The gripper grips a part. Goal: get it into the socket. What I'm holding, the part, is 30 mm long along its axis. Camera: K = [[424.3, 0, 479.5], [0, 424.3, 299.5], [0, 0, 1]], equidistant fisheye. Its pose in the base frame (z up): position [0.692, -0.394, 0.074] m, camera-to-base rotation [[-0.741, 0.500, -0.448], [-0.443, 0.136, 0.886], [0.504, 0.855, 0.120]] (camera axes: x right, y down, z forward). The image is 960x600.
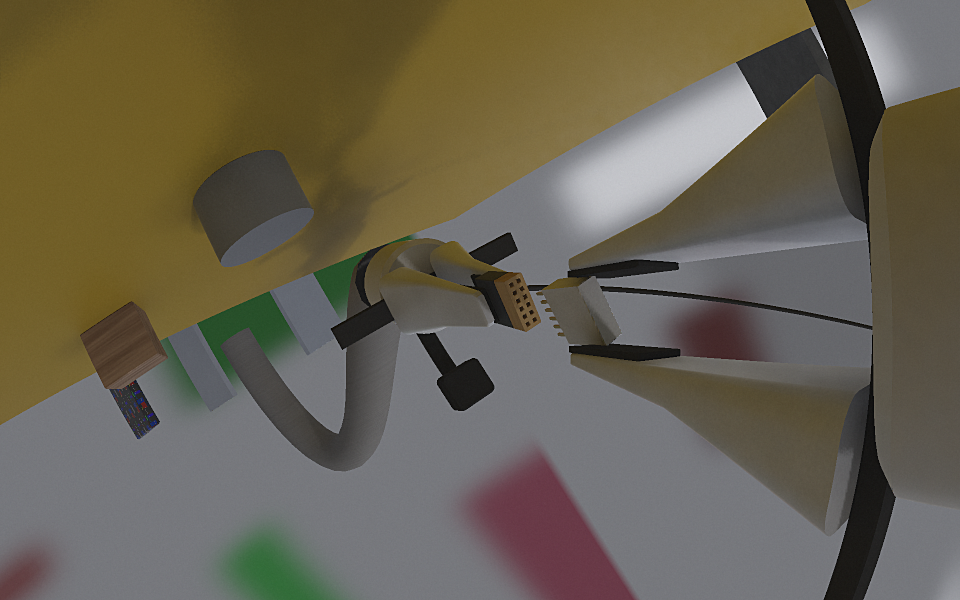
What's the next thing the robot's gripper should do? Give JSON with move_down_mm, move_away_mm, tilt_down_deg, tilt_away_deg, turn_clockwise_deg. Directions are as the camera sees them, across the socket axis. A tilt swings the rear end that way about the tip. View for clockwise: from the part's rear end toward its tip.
{"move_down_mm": -1.4, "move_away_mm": -4.7, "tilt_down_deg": 6, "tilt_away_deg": 6, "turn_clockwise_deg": 2}

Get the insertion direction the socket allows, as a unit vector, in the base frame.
[-0.13, 0.97, -0.19]

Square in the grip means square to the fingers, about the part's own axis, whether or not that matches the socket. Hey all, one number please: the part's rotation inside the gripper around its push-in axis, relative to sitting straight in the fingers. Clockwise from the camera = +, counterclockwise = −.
-30°

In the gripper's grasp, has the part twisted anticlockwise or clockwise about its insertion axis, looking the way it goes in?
Anticlockwise

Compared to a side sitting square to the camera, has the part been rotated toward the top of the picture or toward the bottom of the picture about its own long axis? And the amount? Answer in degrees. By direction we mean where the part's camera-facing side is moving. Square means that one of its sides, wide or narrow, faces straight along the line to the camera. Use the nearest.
Down, 30 degrees

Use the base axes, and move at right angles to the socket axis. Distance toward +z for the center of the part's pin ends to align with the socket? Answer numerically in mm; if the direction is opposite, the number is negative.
-4

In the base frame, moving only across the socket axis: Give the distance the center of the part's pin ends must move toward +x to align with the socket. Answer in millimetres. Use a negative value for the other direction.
3

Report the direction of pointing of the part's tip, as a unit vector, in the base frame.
[-0.13, 0.99, -0.04]
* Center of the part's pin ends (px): [551, 311]
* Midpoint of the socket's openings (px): [523, 302]
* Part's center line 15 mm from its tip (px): [574, 311]
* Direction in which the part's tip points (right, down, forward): [-0.36, 0.03, 0.93]

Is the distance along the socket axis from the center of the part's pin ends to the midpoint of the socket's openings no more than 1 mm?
No
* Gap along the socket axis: 13 mm
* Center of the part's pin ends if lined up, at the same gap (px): [542, 306]
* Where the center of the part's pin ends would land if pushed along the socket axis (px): [532, 308]
